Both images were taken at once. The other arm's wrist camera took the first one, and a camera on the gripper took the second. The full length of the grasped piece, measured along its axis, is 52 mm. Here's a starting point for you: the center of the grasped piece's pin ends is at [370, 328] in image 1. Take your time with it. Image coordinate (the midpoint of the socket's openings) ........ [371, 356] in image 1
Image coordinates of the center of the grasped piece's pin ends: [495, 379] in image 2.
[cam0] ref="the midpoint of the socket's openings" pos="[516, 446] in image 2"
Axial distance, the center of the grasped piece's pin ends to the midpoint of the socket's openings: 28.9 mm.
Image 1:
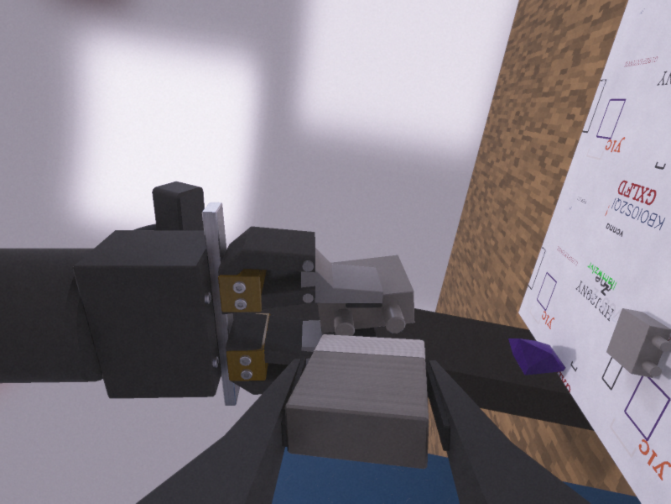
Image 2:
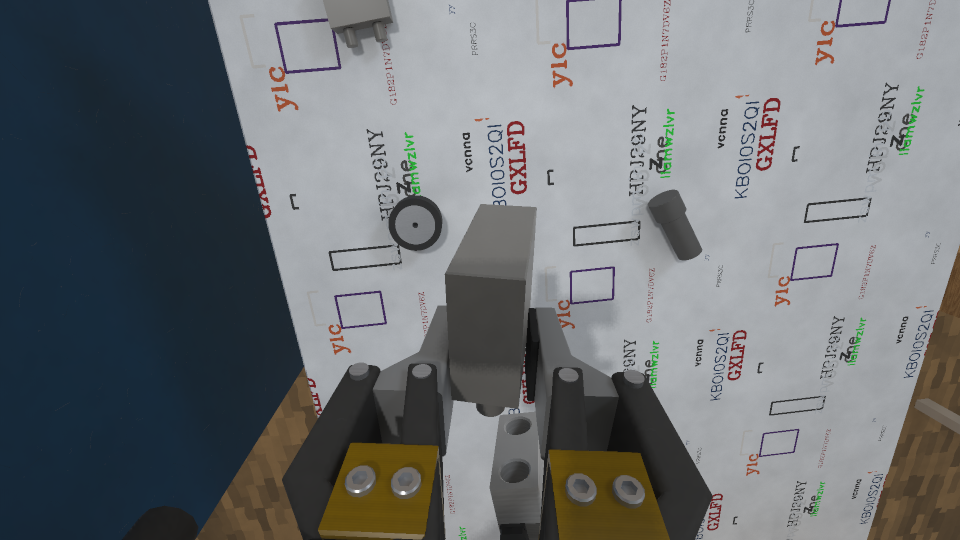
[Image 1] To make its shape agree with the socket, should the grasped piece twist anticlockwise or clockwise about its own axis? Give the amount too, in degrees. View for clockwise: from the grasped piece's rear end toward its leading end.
4 deg anticlockwise
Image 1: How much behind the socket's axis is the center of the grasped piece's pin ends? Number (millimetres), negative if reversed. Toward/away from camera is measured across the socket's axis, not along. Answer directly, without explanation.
2.2
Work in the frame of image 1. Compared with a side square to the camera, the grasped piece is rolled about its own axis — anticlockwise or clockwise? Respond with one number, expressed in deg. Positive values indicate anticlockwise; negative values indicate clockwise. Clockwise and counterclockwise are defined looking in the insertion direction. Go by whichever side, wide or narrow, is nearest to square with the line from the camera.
6
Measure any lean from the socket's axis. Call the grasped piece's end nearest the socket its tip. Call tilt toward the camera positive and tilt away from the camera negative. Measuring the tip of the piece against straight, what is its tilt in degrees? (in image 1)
-10°
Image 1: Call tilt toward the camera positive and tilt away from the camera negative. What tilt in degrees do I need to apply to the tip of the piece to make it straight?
+10°
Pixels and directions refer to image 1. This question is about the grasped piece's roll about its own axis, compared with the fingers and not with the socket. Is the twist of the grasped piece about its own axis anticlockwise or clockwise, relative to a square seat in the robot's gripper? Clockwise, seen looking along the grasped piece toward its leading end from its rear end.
Clockwise
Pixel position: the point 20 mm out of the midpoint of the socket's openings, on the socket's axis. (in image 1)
[376, 334]
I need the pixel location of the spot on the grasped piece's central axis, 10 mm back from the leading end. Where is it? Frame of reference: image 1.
[367, 316]
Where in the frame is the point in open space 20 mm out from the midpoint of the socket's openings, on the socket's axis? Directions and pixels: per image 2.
[505, 396]
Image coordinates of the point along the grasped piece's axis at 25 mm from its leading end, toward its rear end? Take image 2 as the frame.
[496, 317]
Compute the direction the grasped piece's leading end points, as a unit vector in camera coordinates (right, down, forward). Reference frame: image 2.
[0.00, 0.87, 0.48]
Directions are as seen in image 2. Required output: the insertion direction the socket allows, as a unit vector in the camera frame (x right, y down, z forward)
[0.20, 0.95, 0.24]
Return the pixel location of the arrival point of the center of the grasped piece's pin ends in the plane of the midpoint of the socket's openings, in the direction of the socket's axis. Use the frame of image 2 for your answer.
[511, 453]
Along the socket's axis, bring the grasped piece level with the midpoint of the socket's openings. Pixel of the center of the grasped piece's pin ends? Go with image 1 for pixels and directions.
[362, 359]
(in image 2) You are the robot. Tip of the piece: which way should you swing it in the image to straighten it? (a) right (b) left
a
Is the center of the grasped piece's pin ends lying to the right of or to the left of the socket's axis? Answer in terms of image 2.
Left
